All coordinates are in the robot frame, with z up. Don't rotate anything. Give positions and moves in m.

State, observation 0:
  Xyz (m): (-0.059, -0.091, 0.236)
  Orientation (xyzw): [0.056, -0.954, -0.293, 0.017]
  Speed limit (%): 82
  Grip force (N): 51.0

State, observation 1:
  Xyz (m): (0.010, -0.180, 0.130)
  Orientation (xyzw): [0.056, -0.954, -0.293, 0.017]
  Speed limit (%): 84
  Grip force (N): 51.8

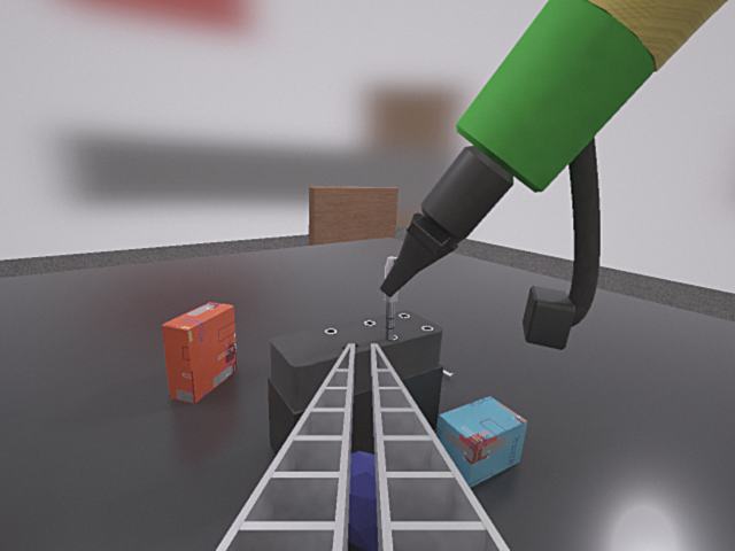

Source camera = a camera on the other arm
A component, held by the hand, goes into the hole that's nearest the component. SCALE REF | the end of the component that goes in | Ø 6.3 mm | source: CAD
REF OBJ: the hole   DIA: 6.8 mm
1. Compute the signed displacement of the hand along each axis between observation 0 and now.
(0.069, -0.089, -0.106)
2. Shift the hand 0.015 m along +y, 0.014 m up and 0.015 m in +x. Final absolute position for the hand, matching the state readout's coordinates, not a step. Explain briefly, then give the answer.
Now at (0.010, -0.180, 0.130)
Move by (0.015, 0.015, 0.014)
x: 0.010 + 0.015 = 0.025
y: -0.180 + 0.015 = -0.165
z: 0.130 + 0.014 = 0.144
Answer: (0.025, -0.165, 0.144)
